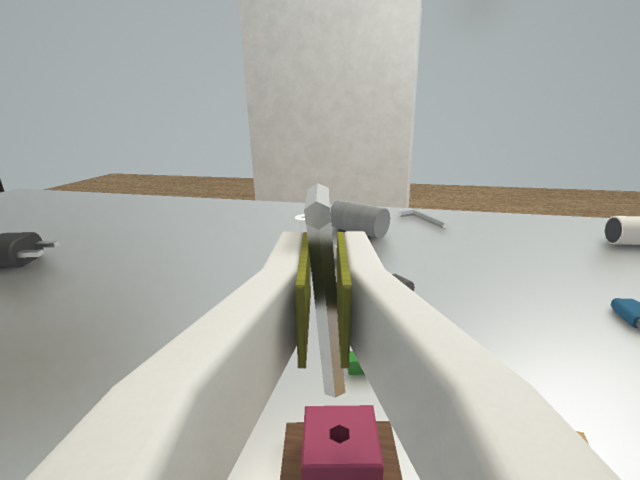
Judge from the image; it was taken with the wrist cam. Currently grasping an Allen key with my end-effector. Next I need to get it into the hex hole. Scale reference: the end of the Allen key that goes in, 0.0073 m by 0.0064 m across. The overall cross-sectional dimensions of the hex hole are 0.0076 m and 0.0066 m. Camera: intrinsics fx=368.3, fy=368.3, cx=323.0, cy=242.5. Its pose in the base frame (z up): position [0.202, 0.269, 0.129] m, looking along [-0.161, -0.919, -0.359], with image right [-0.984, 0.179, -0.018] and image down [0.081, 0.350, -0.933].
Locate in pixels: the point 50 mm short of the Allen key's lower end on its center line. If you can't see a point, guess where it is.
x=320, y=236
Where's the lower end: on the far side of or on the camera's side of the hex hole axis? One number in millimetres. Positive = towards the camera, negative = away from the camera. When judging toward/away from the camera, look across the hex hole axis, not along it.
1.7
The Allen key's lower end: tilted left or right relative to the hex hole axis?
right
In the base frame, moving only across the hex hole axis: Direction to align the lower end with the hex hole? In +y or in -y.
-y
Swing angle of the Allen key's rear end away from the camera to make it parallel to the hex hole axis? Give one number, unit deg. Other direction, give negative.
-1
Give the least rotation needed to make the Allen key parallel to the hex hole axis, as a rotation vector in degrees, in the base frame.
[-2, -4, 0]
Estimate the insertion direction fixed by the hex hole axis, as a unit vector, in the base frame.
[0.00, 0.00, -1.00]
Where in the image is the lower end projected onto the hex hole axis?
x=339, y=386
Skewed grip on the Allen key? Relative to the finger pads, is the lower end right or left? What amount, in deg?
right, 5°
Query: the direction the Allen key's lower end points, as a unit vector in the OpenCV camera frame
[0.09, 0.94, 0.34]
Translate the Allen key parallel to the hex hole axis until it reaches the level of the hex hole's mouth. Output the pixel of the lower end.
x=335, y=438
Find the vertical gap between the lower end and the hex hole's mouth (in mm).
19.8 mm
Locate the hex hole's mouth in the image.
x=339, y=433
